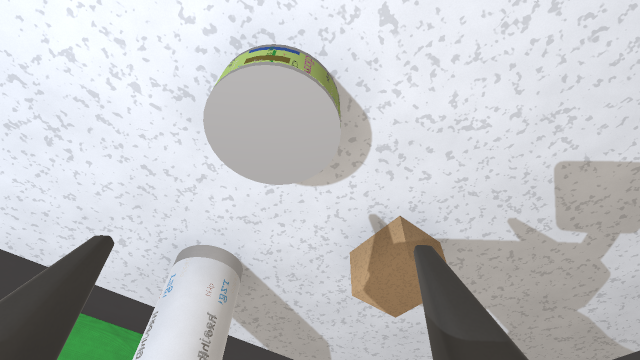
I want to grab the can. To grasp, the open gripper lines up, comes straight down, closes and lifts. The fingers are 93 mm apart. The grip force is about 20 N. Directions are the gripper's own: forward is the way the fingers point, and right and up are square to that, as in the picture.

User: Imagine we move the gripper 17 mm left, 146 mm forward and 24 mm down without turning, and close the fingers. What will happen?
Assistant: It's held firmly, and lifts cleanly.

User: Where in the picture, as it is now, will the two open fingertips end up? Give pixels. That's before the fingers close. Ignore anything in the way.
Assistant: [205, 99] and [343, 103]

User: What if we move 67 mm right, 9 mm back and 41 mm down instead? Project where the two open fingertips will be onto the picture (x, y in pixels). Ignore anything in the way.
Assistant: [326, 342] and [586, 351]

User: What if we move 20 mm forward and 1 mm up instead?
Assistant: [139, 195] and [404, 203]

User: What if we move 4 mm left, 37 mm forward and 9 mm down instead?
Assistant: [154, 184] and [382, 191]

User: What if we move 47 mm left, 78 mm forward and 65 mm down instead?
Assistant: [136, 211] and [291, 216]

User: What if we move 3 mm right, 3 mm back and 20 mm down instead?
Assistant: [138, 287] and [414, 296]

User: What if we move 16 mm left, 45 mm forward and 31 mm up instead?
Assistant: [99, 83] and [360, 90]

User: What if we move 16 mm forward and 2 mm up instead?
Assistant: [133, 199] and [406, 207]
